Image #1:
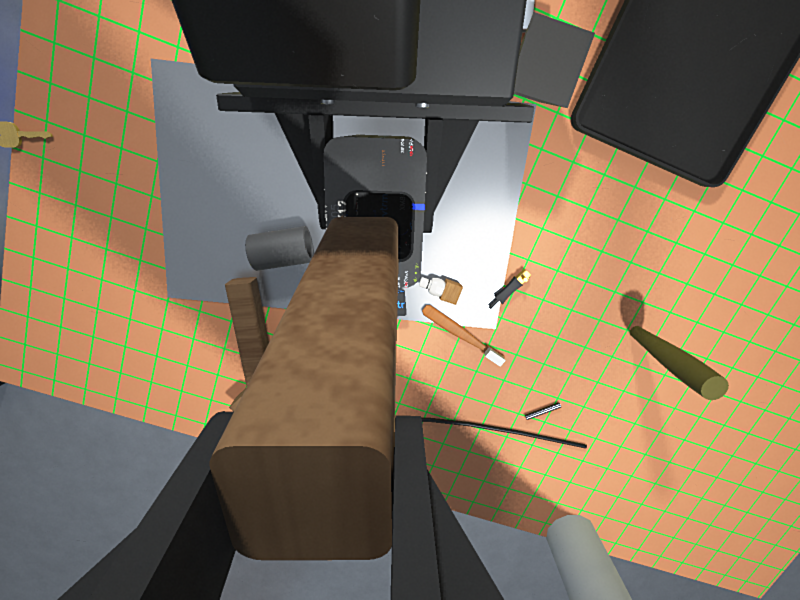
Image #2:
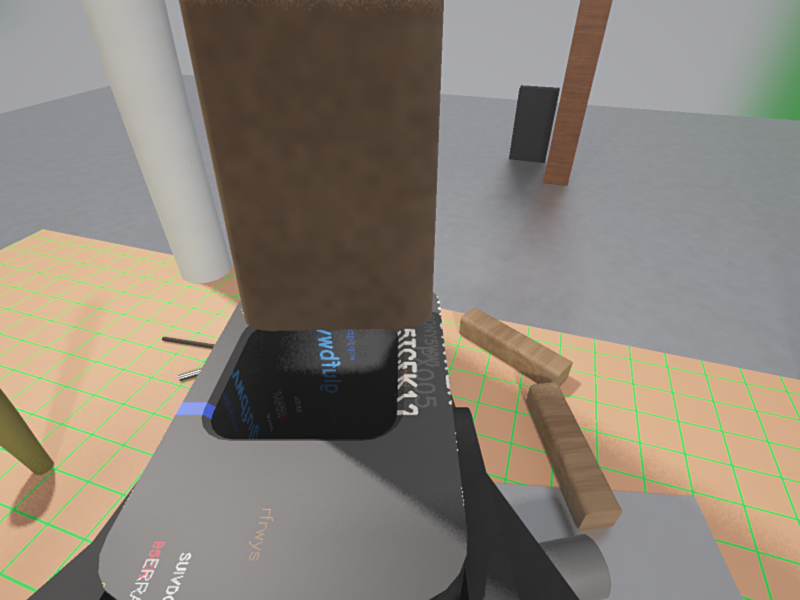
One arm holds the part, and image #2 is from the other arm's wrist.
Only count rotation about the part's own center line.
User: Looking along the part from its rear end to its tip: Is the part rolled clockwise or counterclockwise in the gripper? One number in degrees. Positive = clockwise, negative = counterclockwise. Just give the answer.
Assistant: -2

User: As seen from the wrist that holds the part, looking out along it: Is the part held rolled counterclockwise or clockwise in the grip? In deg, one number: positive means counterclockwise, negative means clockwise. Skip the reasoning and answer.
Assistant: 2

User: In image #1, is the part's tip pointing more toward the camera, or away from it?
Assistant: away

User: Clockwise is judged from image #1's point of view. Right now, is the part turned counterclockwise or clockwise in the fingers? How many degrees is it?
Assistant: 2° counterclockwise
